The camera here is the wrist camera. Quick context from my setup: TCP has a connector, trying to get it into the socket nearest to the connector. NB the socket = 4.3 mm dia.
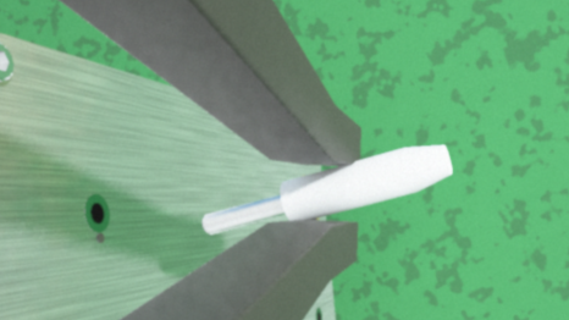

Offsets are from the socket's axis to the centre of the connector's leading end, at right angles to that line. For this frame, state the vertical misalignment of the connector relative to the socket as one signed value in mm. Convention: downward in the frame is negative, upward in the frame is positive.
-4.5 mm
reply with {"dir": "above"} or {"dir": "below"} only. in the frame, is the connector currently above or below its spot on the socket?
{"dir": "below"}
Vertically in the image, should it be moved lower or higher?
Higher
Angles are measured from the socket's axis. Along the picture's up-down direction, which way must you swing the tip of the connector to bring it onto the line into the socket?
Upward
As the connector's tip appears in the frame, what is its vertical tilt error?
Tip tilted down
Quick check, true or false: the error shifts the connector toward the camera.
False
